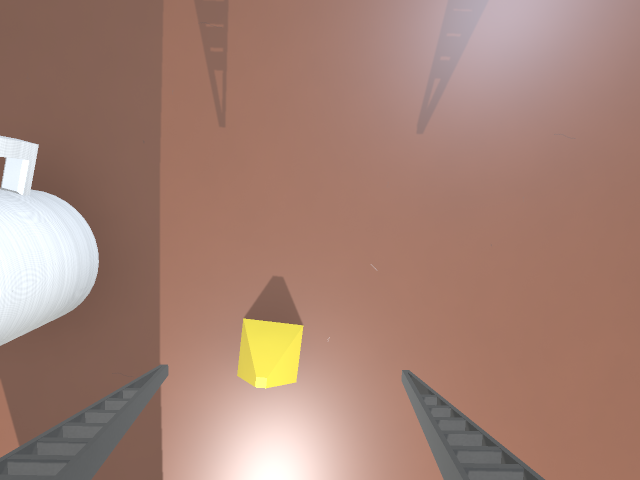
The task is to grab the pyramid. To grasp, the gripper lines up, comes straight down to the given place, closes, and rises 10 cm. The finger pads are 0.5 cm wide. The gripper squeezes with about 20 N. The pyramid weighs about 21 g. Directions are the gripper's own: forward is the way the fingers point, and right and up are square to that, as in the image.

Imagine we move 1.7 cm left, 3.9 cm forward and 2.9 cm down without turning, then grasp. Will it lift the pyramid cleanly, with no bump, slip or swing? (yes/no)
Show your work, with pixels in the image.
Open fingertips: (163, 389) and (348, 393)
Their height above the table: 5.0 cm
Way in: clear.
Between the pads: nothing. They close 0.8 cm short of it.
Answer: no

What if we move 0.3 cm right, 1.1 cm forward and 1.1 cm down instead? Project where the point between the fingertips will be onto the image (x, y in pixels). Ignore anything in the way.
(293, 386)

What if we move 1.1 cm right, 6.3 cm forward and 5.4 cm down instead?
(310, 412)
